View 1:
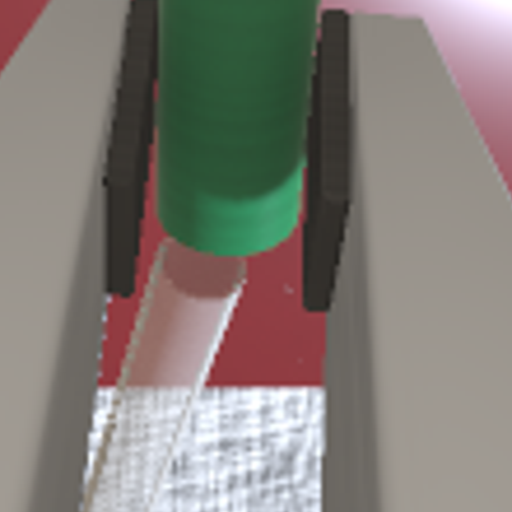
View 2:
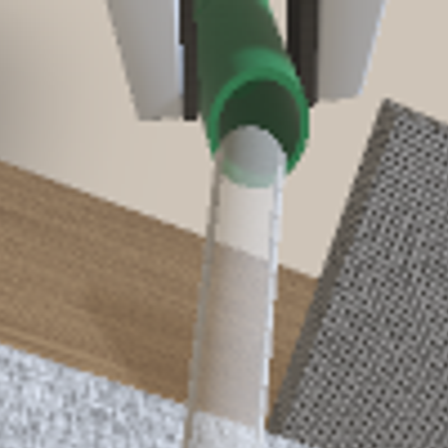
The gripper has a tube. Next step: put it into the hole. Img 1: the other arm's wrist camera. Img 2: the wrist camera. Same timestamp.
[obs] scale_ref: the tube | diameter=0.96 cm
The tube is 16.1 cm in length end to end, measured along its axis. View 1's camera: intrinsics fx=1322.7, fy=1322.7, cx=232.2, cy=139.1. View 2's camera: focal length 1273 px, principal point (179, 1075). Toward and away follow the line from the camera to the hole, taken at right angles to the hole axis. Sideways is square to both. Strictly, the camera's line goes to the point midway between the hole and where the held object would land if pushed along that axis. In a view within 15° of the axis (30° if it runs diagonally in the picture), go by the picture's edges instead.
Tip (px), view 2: (249, 164)
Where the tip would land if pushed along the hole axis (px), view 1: (204, 200)

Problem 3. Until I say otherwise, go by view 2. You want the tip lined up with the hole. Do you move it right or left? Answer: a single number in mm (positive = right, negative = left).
2.5

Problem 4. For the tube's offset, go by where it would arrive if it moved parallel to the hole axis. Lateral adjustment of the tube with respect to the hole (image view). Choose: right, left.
Right
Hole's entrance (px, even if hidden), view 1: (227, 207)

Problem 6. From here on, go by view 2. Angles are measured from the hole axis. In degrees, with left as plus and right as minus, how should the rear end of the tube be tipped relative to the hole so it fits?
-13°
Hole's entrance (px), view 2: (258, 129)
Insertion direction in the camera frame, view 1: [0.05, -0.79, -0.61]
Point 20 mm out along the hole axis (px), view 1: (219, 347)
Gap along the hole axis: 8.6 mm
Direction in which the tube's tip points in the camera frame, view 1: [0.22, -0.66, -0.72]
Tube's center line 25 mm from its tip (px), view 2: (238, 284)
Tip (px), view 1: (201, 263)
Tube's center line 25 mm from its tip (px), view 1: (158, 387)
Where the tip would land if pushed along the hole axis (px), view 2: (242, 139)
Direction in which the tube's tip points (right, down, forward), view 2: [0.08, -0.91, 0.41]
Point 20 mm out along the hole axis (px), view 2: (278, 190)

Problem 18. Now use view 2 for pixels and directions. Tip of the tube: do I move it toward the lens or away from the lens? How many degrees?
Away from the lens, 6°

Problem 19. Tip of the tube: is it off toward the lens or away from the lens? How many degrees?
Toward the lens, 6°

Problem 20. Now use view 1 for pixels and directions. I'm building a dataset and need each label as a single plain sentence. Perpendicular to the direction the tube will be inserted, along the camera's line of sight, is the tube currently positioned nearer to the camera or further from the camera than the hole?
It is positioned further from the camera.

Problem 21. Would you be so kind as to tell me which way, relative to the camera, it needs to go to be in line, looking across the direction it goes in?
Toward the camera

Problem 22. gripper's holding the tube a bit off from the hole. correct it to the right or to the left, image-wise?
to the right

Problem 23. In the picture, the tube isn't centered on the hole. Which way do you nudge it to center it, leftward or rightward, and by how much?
Rightward, 2.3 mm

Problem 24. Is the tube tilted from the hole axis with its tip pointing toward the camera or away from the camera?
Toward

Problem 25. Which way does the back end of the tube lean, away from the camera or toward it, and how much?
Away from the camera, 10 degrees.
